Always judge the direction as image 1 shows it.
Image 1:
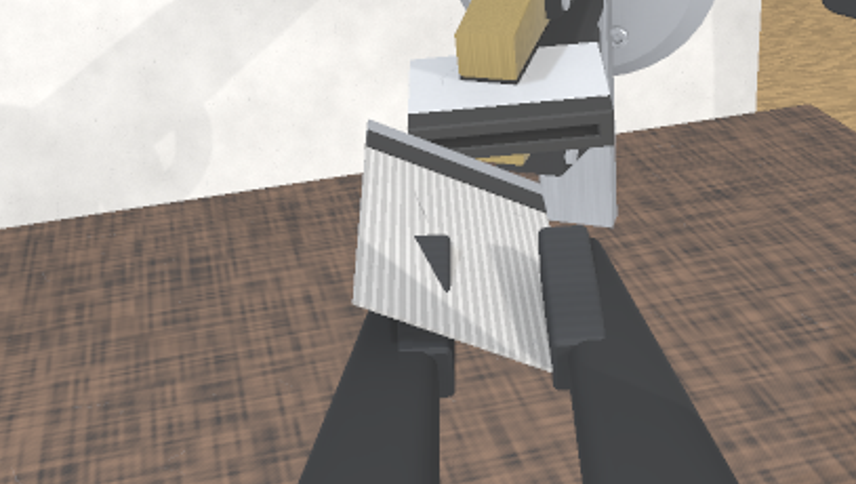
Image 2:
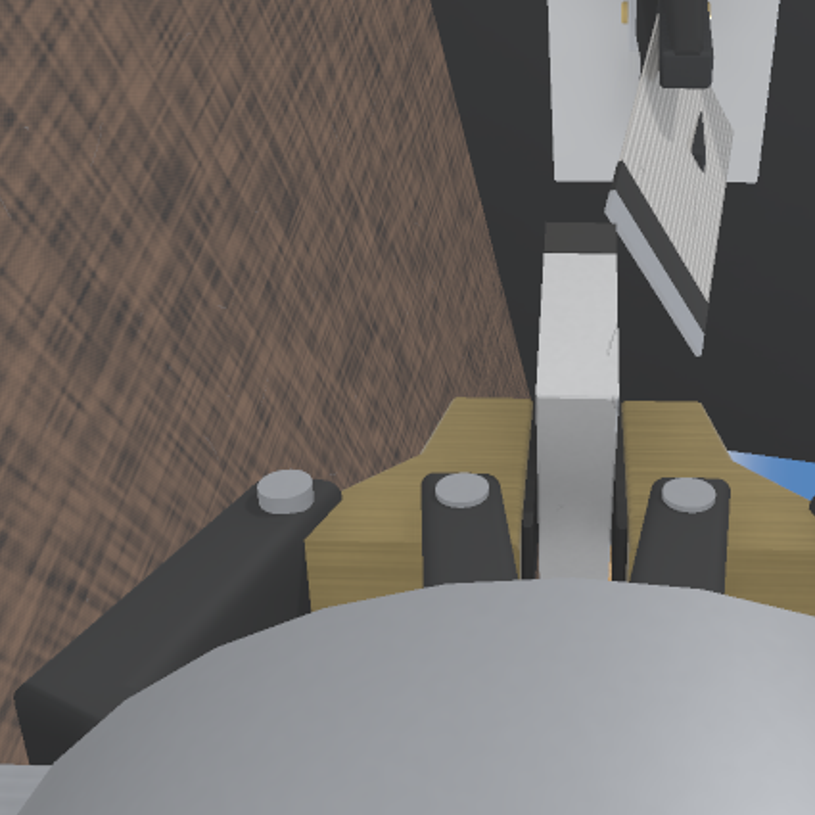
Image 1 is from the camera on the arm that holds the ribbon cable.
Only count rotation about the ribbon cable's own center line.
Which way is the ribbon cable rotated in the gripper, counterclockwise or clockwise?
Clockwise
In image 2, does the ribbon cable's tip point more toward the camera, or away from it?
Toward
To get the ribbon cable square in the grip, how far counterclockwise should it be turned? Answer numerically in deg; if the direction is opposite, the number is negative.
27
